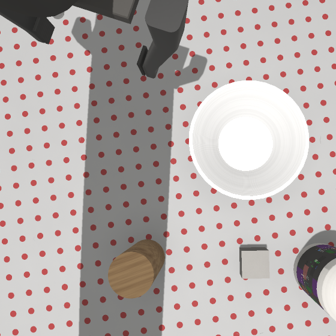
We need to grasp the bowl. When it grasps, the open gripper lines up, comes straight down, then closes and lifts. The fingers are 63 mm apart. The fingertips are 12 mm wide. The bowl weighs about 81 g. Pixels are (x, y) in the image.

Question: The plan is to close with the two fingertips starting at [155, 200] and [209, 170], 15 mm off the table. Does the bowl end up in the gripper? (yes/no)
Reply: no
